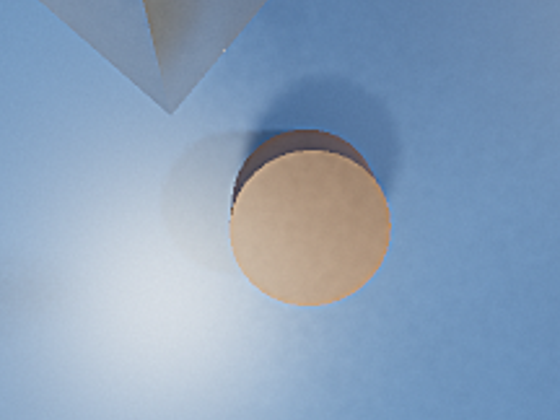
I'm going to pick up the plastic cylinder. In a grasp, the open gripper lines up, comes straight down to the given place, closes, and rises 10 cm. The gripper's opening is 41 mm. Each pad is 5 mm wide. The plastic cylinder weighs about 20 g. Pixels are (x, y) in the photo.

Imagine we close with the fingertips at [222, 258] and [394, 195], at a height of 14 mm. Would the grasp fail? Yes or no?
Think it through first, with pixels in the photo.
Way in: clear.
The fingers overlap it by 10 mm from their tips.
Width at the pads: 33 mm
Once gripped, the pads press on it head-on.
Weight: about 20 g
Center of mass: [307, 216], 2 mm horizontally from the middle of where it's gripped
The pads can hold that.
Answer: No
